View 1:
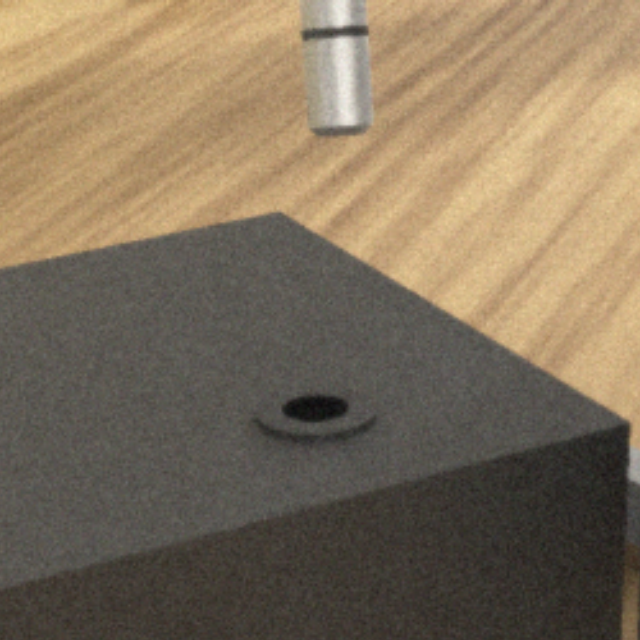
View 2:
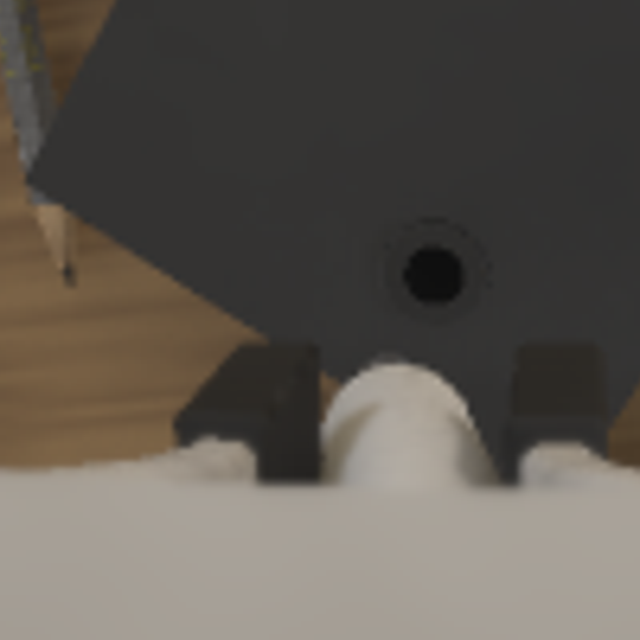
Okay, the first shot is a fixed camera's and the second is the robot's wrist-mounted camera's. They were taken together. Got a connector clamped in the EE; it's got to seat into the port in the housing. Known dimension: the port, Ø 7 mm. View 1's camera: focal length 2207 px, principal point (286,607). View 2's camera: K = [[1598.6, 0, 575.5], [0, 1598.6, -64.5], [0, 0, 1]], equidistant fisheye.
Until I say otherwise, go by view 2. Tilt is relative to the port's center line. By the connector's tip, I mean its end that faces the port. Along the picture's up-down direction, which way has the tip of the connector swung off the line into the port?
Downward
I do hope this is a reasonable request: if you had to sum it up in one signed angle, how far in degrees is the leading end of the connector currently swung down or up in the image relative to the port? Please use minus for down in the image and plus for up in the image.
-11°
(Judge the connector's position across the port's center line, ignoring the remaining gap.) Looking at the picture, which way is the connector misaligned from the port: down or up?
Down
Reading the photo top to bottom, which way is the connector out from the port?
Toward the bottom
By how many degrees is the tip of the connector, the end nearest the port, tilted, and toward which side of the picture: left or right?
13° to the left
